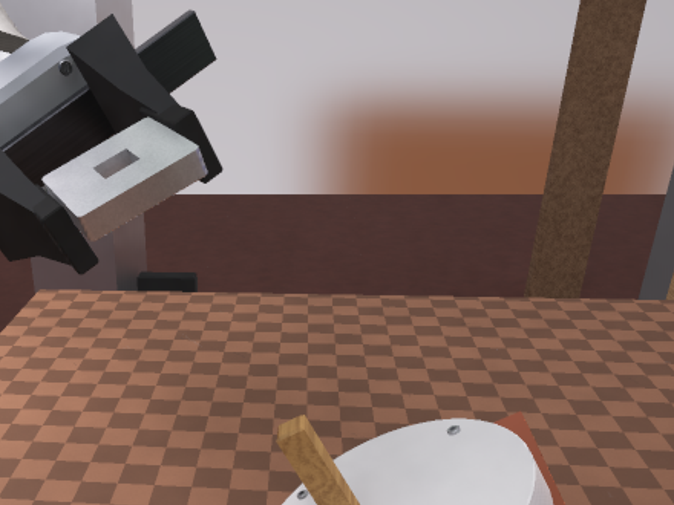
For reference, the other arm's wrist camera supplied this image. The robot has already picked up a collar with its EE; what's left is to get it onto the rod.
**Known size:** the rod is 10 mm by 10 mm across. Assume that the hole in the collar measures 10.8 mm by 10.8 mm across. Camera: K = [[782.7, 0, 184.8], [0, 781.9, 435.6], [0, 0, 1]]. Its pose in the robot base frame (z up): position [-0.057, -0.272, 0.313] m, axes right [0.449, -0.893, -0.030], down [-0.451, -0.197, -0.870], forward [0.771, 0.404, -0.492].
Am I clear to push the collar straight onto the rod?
Not yet. Tilt the collar's back end 7.8° left and 20.3° away from the camera, pivoting on its leading end. Turn it 26.6° clockwise, as seen from its back end. Shift the collar 2.8 mm right and 9.8 mm away from the camera. Then guide it straight on.
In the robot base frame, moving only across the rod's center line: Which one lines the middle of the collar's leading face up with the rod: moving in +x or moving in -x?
+x
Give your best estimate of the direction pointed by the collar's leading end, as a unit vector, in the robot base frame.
[0.36, -0.18, -0.92]
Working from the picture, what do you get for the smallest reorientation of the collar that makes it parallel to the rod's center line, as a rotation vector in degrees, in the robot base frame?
[-17, 10, -9]
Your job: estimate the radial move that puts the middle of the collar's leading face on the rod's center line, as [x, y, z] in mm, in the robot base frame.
[9.7, 3.3, -0.1]
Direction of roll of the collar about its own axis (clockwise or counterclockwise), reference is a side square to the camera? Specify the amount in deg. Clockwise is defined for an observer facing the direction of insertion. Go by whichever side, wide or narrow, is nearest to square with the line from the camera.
counterclockwise, 11.3°
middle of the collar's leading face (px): (127, 188)
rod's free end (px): (289, 426)
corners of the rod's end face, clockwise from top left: (279, 425), (300, 415), (299, 426), (277, 437)
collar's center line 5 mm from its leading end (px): (119, 172)
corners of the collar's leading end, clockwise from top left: (52, 201), (158, 140), (210, 173), (91, 243)
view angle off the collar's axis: 66.5°
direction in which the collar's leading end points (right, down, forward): [0.35, 0.67, 0.66]
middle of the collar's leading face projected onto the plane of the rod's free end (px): (288, 441)
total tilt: 21.7°
